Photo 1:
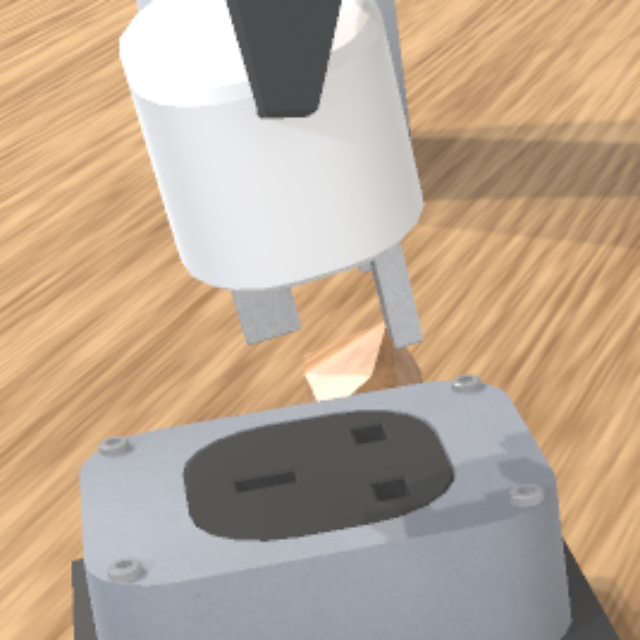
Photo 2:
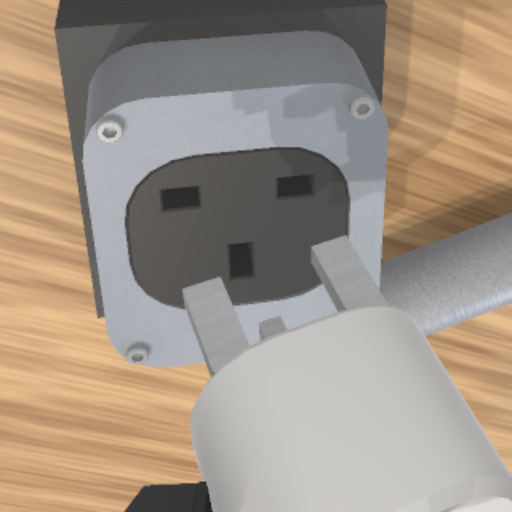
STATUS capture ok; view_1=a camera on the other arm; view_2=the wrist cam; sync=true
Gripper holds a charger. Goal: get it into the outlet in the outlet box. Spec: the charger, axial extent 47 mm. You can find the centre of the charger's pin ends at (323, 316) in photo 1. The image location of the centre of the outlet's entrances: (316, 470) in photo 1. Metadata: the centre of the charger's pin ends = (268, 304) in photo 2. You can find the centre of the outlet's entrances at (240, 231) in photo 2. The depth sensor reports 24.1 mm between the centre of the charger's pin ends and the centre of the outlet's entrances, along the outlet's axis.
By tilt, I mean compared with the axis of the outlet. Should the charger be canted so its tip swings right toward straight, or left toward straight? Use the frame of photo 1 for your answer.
Left
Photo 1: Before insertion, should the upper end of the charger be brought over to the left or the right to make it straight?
right
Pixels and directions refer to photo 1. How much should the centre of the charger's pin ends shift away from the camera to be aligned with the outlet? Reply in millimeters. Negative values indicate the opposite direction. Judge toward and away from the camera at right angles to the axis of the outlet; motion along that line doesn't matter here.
2.0
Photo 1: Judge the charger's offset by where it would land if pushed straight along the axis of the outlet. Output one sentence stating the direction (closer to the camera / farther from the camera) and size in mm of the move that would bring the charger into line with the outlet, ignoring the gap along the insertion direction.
Move it 2.0 mm farther from the camera.
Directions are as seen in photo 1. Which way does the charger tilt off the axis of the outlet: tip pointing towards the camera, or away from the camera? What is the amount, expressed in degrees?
away, 13 deg
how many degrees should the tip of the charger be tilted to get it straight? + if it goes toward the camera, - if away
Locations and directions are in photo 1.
+13°
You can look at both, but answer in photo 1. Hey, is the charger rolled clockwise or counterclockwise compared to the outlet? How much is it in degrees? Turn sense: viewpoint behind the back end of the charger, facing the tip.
counterclockwise, 3 deg
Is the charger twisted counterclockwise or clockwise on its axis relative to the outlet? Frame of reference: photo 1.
counterclockwise
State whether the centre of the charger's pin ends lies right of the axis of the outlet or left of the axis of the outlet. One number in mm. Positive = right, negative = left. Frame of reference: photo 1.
4.1
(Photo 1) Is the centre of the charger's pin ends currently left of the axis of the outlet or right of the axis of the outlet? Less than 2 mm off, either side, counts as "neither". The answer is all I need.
right
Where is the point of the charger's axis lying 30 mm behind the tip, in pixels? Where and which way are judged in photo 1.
(275, 135)
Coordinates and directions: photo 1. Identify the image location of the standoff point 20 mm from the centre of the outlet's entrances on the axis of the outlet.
(298, 343)
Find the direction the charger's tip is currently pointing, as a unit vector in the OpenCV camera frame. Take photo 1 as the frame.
[0.17, 0.84, 0.51]
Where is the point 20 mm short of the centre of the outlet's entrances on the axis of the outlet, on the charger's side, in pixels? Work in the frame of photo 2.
(252, 306)
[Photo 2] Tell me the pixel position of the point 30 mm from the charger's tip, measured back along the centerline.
(342, 464)
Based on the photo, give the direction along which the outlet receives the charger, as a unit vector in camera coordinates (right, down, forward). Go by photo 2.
[-0.17, -0.46, 0.87]
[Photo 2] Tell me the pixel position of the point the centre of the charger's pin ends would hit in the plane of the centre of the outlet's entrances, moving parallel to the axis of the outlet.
(251, 214)
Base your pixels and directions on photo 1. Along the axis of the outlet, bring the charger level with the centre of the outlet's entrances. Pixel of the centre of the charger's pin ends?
(345, 471)
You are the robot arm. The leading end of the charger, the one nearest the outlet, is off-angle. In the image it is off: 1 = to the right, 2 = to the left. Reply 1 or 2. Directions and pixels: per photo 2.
2
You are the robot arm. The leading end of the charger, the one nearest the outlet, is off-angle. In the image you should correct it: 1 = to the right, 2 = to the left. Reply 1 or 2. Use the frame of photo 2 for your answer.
1
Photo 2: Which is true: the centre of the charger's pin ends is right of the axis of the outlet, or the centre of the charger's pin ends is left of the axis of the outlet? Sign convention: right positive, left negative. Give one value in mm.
2.6
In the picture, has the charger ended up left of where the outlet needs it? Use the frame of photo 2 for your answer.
No
